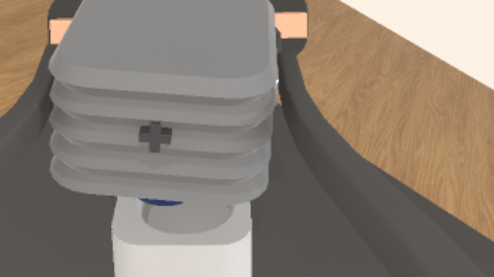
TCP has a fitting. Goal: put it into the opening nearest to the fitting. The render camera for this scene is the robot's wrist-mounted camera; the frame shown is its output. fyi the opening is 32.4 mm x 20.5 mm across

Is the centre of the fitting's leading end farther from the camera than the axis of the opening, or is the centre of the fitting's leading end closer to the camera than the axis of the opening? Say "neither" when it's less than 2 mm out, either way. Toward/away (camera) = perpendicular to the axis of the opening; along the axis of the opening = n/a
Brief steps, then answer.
Leading end at (166, 175), opening at (186, 187)
Gap along the axis ≈ 5.3 mm
Pushed straight in, it lands at (166, 195)
Its miss has a component of 6.5 px closer to the camera
Scale that way ≈ 2.51 px/mm
Offset = 6.5 / 2.51 = 2.6 mm
Answer: Closer
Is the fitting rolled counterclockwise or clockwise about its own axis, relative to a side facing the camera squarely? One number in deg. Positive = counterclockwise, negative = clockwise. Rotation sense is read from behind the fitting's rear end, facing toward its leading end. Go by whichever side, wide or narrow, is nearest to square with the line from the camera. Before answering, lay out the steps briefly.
Across its leading end, its midline runs from (135, 172) to (196, 177)
Square to the camera, that would run from (135, 174) to (196, 176)
So it's rolled about 5° clockwise
Answer: -5
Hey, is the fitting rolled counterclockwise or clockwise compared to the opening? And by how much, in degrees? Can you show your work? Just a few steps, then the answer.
Across its leading end, its midline runs from (135, 172) to (196, 177)
Matched to the opening, that would run from (135, 173) to (196, 176)
So it's rolled about 2° clockwise
Answer: Clockwise, 2 deg
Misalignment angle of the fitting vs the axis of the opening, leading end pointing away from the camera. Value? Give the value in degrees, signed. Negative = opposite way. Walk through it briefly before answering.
If it were straight, the fitting would be seen about 57° from end-on
It's seen about 56° from end-on
Its rear end leans 57 - 56 = 1° closer to the camera, so its leading end points farther from the camera
Answer: 1
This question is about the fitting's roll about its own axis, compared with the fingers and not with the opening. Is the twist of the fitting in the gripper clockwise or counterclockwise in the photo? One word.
clockwise
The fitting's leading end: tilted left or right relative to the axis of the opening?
Left
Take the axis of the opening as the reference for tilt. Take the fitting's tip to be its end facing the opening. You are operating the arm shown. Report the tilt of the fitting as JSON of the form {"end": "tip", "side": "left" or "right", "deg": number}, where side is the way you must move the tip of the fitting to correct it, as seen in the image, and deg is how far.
{"end": "tip", "side": "right", "deg": 4}
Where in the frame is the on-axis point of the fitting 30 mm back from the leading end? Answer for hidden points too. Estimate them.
(170, 57)
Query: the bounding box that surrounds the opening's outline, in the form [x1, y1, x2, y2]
[140, 150, 230, 231]
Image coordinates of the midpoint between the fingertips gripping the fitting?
(171, 59)
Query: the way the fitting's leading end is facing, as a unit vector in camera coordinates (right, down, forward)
[-0.04, 0.95, 0.32]
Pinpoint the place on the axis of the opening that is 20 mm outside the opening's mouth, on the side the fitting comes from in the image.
(184, 112)
